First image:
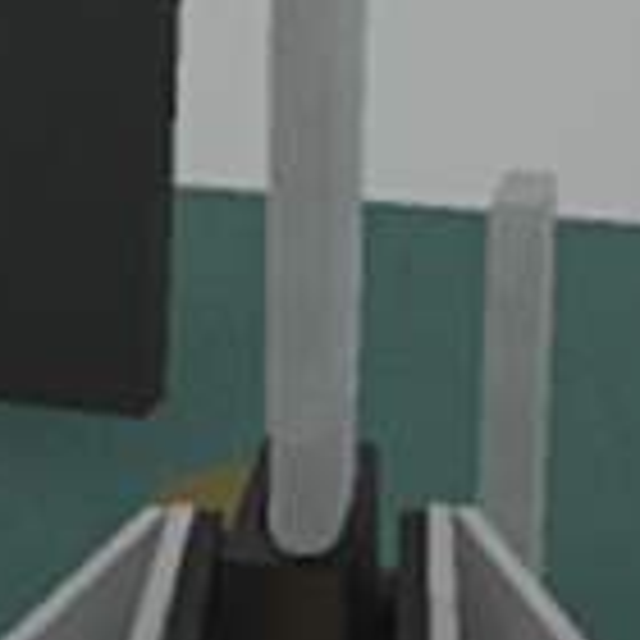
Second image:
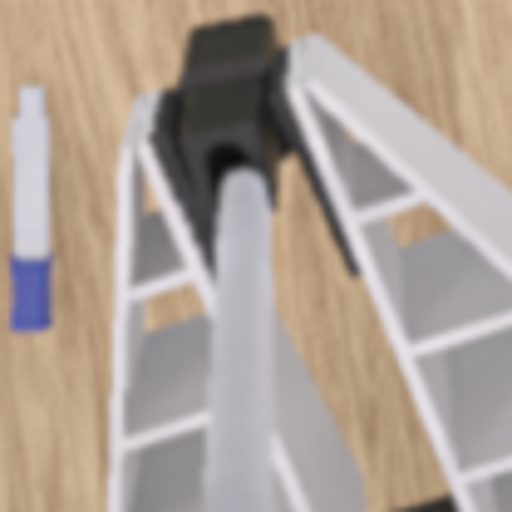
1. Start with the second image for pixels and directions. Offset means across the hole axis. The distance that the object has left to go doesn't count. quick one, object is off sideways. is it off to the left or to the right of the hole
to the right

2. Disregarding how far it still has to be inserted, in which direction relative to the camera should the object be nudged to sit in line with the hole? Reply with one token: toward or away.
toward

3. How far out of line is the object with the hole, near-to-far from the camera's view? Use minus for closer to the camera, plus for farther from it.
+2.0 mm

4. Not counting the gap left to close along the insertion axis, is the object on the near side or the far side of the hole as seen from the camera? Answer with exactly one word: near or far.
far

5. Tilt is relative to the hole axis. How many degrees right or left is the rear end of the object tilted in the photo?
2° right.

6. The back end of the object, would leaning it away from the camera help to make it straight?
Yes

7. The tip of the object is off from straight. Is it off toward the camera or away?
away

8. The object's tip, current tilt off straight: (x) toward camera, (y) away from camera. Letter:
y
